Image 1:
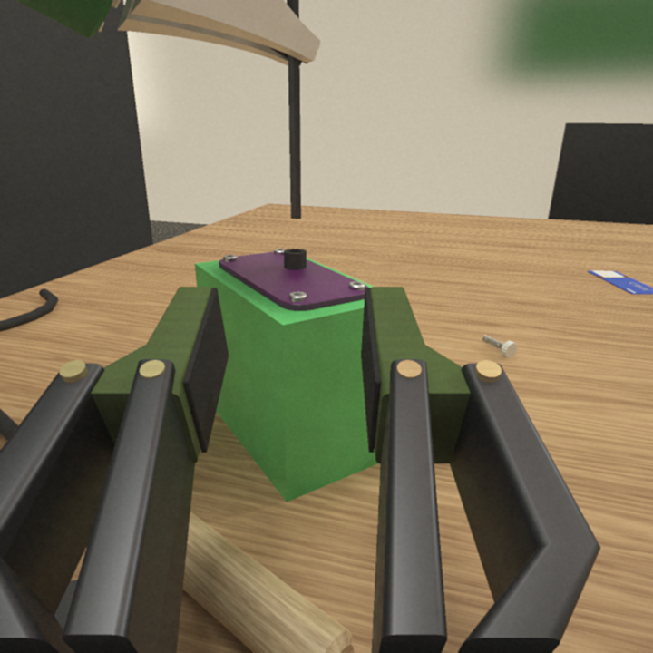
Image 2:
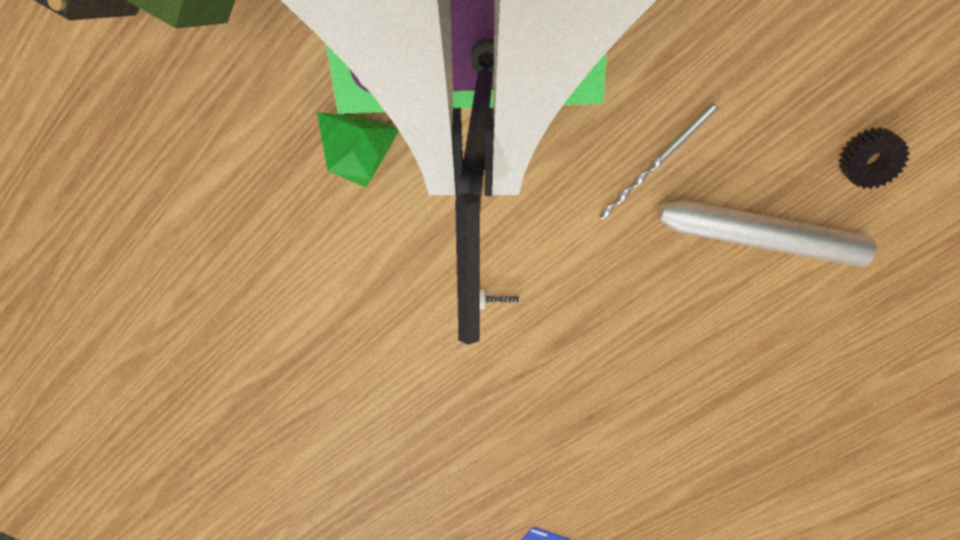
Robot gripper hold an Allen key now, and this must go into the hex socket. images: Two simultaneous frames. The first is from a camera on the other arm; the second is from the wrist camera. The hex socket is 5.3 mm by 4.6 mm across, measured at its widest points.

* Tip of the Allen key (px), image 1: x=296, y=218
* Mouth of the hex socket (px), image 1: x=295, y=251
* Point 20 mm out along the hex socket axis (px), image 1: x=294, y=199
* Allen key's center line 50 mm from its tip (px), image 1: x=294, y=72
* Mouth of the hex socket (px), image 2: x=486, y=60
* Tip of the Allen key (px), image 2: x=485, y=76
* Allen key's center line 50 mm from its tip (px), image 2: x=475, y=150
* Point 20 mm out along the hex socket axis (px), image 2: x=485, y=83
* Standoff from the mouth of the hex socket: 13.0 mm
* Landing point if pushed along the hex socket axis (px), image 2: x=485, y=61
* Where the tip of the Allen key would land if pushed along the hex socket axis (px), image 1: x=296, y=251

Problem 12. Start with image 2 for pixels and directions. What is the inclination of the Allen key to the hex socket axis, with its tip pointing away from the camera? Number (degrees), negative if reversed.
1.0

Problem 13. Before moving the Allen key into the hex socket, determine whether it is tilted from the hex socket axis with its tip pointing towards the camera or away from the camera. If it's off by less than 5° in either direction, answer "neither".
neither

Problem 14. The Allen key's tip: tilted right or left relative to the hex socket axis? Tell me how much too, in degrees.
Right, 1.3°

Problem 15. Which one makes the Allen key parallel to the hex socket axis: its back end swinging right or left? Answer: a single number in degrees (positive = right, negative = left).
1.3

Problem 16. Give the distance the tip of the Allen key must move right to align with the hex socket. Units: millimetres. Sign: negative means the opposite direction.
0.3

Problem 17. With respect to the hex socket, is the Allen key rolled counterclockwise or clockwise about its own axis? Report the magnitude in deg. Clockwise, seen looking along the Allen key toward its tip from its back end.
Clockwise, 2.6°
